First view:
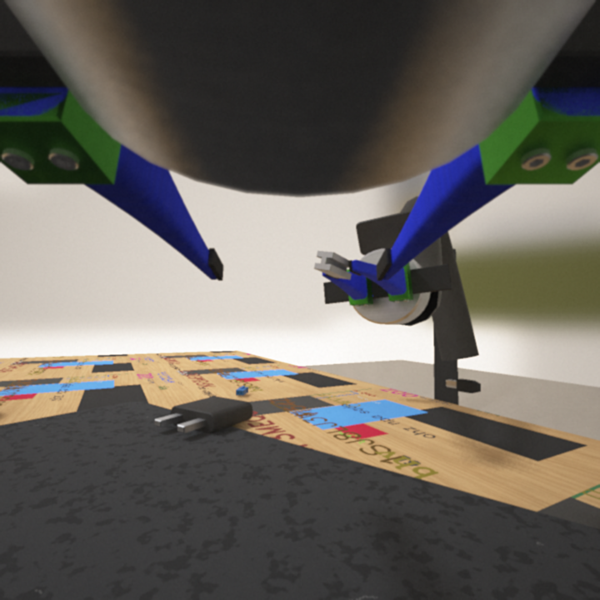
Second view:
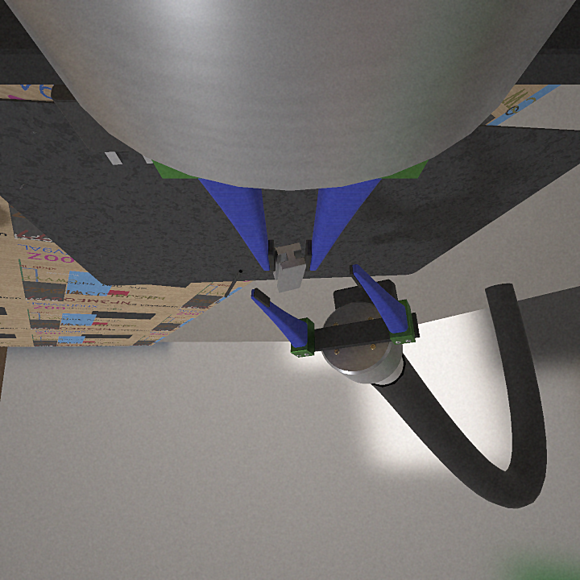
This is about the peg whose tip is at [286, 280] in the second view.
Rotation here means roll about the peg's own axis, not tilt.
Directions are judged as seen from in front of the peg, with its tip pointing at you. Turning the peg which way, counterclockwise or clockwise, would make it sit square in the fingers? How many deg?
counterclockwise, 16.3°
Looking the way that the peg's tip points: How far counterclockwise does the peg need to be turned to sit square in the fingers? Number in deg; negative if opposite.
-16.3
